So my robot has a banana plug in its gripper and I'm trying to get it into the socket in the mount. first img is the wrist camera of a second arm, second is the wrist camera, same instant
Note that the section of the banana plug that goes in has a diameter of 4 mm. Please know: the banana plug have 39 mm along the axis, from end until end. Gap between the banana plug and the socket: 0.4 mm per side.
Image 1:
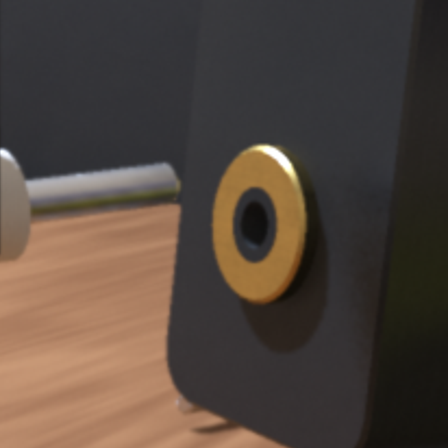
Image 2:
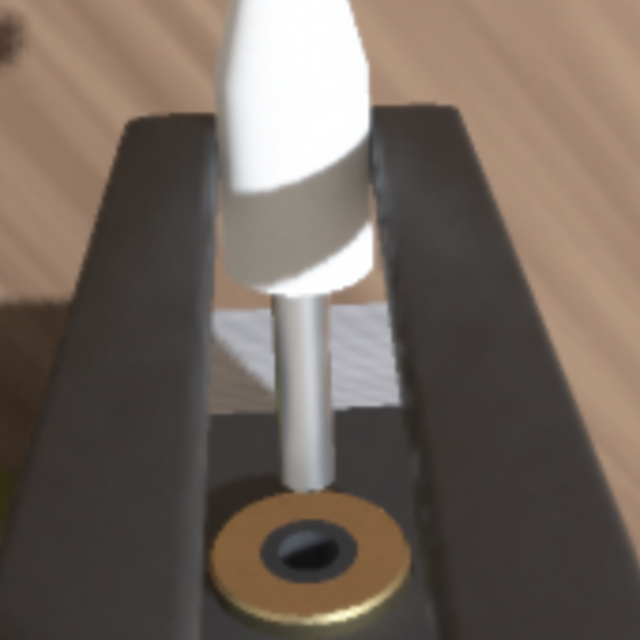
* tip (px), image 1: (171, 183)
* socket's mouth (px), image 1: (254, 224)
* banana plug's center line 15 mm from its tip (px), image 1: (33, 201)
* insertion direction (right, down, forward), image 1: [0.84, 0.01, 0.54]
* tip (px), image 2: (307, 483)
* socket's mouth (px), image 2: (309, 551)
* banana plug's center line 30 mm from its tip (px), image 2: (291, 100)
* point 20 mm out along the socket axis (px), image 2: (296, 344)
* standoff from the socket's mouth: 10.1 mm
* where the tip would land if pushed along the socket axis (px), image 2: (314, 584)
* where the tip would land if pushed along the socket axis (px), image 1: (257, 186)
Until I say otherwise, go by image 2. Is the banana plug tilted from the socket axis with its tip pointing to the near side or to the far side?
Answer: near side
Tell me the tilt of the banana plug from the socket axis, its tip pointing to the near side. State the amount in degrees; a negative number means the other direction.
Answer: 8
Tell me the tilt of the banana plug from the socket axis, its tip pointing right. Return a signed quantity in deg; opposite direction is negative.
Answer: -1
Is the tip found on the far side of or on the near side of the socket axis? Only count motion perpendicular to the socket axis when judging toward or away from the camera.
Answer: near side
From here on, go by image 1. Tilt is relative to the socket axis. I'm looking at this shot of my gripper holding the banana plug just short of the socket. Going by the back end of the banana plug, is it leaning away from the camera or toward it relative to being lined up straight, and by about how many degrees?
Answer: Away from the camera, 2°
